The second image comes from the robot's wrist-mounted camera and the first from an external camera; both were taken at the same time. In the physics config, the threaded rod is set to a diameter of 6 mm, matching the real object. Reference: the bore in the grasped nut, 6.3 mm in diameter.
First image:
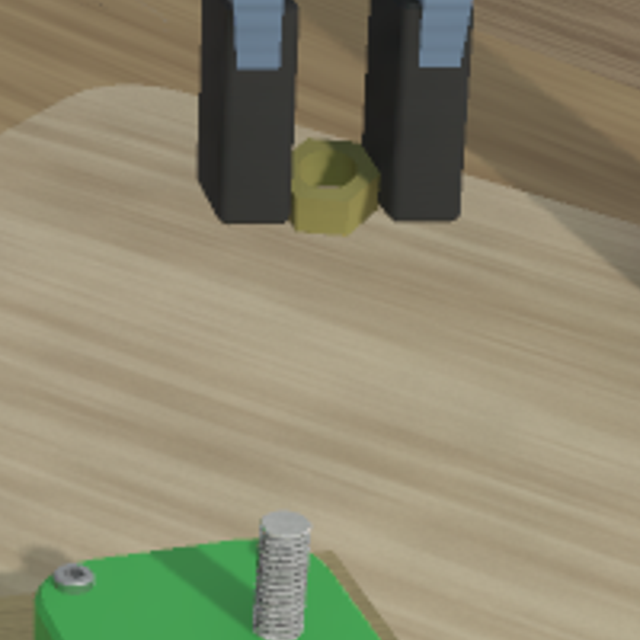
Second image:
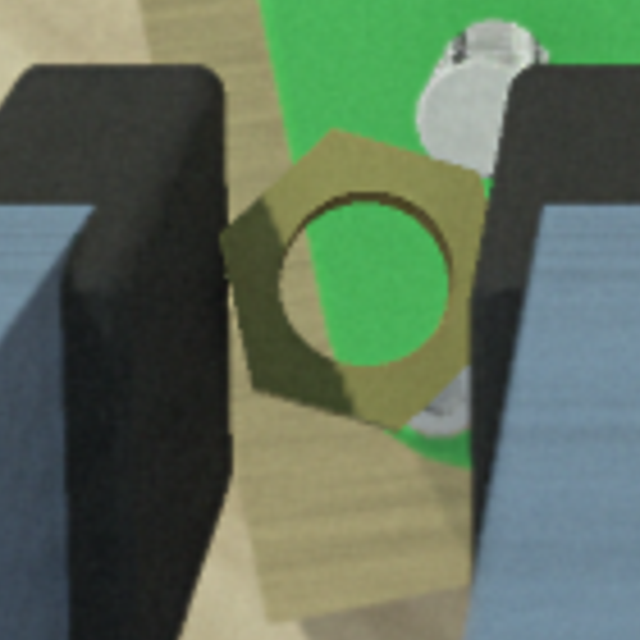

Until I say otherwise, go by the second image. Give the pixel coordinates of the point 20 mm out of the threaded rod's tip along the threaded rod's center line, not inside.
(448, 196)
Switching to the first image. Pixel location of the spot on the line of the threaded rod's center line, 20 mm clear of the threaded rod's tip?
(298, 367)
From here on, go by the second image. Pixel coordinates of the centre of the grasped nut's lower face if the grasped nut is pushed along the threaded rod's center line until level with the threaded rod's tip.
(441, 115)
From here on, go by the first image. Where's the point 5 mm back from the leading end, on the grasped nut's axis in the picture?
(327, 170)
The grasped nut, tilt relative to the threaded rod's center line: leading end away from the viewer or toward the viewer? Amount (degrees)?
17 degrees away
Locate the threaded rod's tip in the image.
(285, 522)
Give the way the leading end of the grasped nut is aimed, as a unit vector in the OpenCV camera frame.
[0.03, 0.67, 0.74]
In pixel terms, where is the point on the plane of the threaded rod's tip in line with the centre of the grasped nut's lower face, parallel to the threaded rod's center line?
(301, 523)
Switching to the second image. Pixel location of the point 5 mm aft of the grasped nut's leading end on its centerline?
(367, 278)
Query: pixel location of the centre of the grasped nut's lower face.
(364, 287)
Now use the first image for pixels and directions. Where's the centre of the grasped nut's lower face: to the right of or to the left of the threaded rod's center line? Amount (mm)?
1.8 mm right
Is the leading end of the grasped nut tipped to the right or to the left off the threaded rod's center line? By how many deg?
3 degrees right
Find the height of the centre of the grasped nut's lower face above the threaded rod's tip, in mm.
39.5
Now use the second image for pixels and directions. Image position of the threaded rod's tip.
(477, 120)
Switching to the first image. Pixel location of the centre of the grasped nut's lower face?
(327, 206)
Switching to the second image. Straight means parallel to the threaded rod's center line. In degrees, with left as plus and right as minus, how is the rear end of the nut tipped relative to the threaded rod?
-7°
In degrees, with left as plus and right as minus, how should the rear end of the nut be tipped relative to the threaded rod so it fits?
+7°
